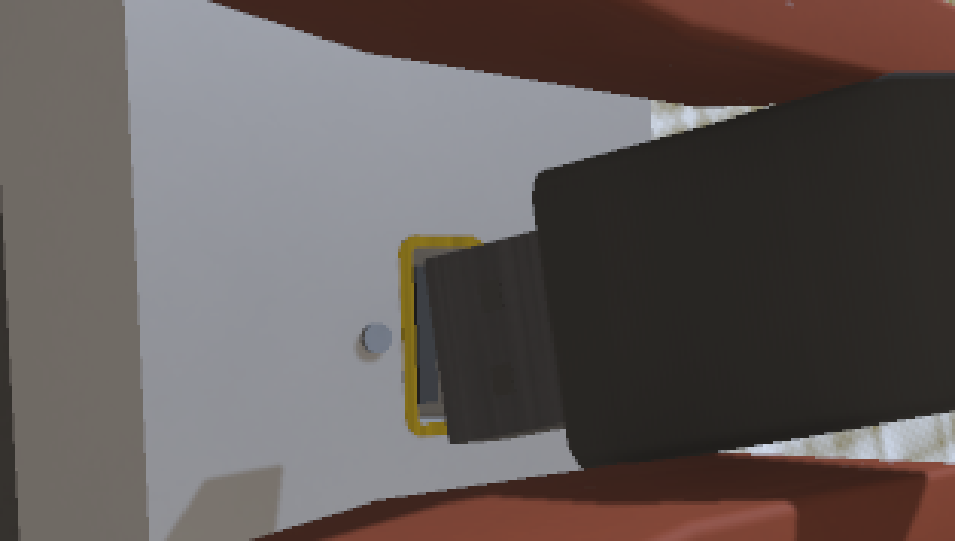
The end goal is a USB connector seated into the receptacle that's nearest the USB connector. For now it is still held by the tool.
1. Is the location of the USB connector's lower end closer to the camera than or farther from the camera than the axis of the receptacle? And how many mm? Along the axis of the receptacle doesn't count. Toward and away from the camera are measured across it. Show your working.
Tip at (464, 350), receptacle at (446, 334)
Gap along the axis ≈ 9.2 mm
Pushed straight in, it lands at (375, 347)
Its miss has a component of 70.1 px closer to the camera
Scale that way ≈ 13.79 px/mm
Offset = 70.1 / 13.79 = 5.1 mm
Final answer: Closer, 5.1 mm
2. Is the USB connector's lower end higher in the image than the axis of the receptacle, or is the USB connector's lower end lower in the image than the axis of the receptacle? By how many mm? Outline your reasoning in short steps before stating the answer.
Tip at (464, 350), receptacle at (446, 334)
Gap along the axis ≈ 9.2 mm
Pushed straight in, it lands at (375, 347)
Its miss has a component of 15.2 px down in the image
Scale that way ≈ 14.48 px/mm
Offset = 15.2 / 14.48 = 1.0 mm
Final answer: Lower, 1.0 mm
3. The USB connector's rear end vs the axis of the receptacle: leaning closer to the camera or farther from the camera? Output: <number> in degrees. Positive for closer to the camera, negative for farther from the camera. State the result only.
-3
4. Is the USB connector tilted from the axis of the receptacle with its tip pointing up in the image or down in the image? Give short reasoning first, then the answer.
Tip at (464, 350)
30 mm back along its center line: (830, 269)
If it were straight, that would be at (811, 366)
The difference has a component of 98.6 px up in the image
At about 17.62 px/mm, that's 98.6 / 17.62 = 5.6 mm
Its rear end leans asin(5.6 / 30) = 11° that way, so its tip points down in the image
Final answer: Down
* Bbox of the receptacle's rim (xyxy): [411, 247, 479, 424]
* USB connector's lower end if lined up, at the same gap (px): (534, 337)
